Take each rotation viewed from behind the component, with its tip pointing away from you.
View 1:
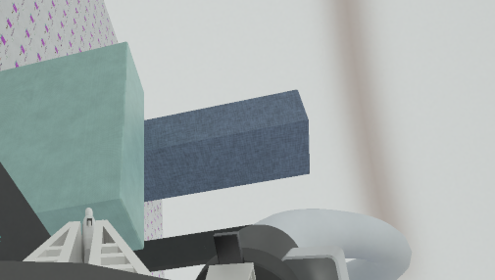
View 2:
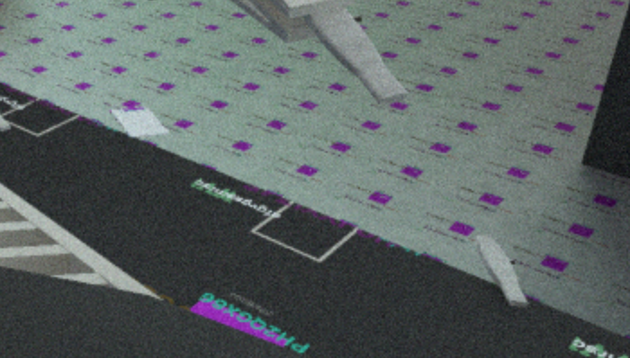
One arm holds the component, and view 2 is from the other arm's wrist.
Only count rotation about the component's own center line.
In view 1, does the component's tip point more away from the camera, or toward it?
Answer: Away
